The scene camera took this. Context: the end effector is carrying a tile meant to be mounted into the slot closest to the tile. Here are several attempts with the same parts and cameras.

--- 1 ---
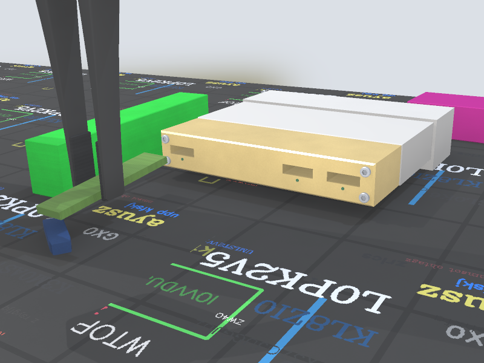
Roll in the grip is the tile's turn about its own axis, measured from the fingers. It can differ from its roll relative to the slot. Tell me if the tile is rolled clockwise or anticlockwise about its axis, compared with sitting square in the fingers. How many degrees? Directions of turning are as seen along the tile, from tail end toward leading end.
0°

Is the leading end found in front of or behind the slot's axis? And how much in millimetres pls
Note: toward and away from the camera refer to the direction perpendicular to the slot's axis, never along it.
In front, 0.9 mm

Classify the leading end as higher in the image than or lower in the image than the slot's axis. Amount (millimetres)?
Higher, 2.4 mm
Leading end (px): (156, 157)
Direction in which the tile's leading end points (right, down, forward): [0.55, -0.37, 0.75]

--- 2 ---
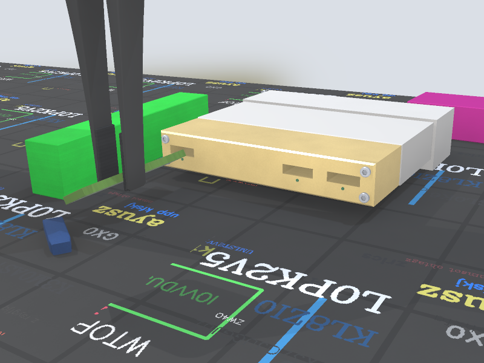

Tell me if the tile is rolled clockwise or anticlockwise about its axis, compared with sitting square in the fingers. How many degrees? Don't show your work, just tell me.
Anticlockwise, 27°

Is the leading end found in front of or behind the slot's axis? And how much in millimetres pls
In front, 2.4 mm

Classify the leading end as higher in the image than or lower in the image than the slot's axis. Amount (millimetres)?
Lower, 2.1 mm
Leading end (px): (175, 156)
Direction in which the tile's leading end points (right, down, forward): [0.55, -0.28, 0.79]

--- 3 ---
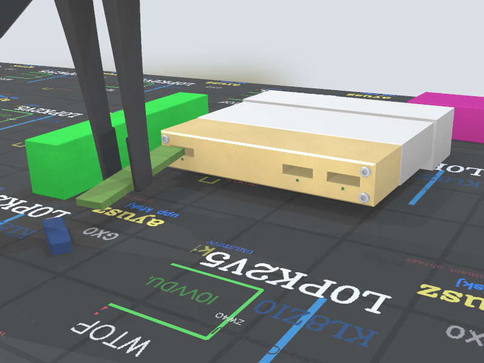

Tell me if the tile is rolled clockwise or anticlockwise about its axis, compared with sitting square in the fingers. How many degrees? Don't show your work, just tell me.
0°

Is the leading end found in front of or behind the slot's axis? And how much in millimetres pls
Behind, 6.2 mm

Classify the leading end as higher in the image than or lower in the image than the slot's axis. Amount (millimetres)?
Higher, 3.3 mm
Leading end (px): (173, 149)
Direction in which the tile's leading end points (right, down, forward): [0.45, -0.40, 0.80]

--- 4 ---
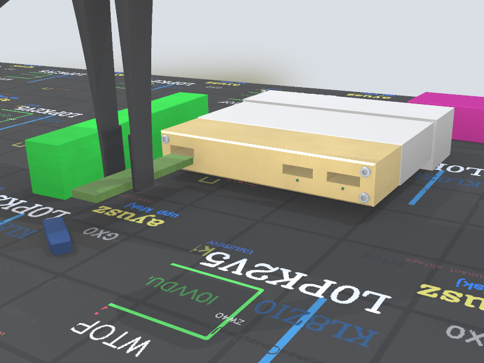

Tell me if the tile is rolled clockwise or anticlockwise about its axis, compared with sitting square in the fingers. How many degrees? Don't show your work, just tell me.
0°

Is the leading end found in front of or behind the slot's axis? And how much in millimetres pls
In front, 2.3 mm

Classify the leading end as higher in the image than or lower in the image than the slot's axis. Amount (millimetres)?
Lower, 5.0 mm
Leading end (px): (182, 158)
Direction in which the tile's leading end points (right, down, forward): [0.55, -0.27, 0.79]

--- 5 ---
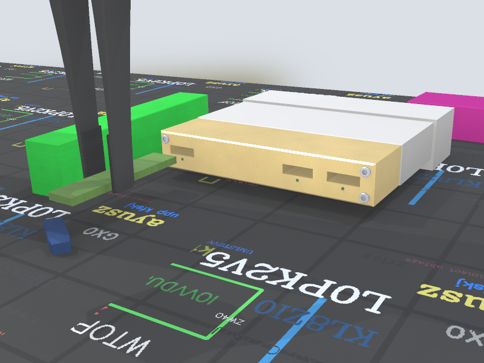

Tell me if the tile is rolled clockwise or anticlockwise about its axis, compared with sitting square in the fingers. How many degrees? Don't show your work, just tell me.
0°

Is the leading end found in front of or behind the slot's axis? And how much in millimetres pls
0.0 mm

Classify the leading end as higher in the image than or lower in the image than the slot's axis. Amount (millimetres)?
0.0 mm
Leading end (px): (165, 157)
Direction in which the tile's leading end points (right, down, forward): [0.55, -0.29, 0.78]

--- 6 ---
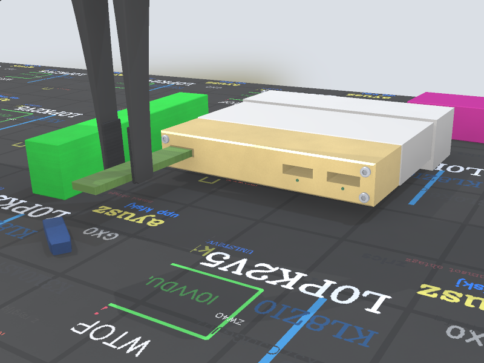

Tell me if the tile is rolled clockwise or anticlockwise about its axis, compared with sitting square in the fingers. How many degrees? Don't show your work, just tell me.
Clockwise, 1°

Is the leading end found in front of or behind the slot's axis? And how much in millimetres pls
Behind, 0.5 mm
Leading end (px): (181, 151)
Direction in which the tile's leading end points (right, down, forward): [0.55, -0.28, 0.78]

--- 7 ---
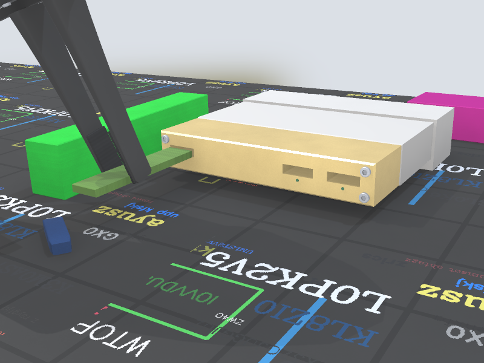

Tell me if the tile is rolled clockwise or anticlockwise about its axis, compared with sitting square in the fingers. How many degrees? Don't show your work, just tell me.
Clockwise, 15°

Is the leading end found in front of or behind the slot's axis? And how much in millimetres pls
Behind, 0.3 mm

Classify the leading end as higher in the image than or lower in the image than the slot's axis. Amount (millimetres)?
Lower, 0.4 mm
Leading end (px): (181, 152)
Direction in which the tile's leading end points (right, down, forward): [0.55, -0.29, 0.78]

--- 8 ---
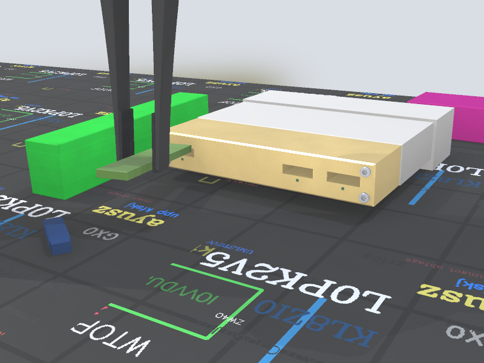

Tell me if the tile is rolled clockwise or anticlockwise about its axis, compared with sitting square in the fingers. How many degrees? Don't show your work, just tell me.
0°

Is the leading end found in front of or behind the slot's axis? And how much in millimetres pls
In front, 1.6 mm

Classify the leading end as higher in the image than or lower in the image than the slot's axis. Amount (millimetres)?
Higher, 3.4 mm
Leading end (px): (178, 147)
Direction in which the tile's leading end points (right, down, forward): [0.31, -0.22, 0.92]
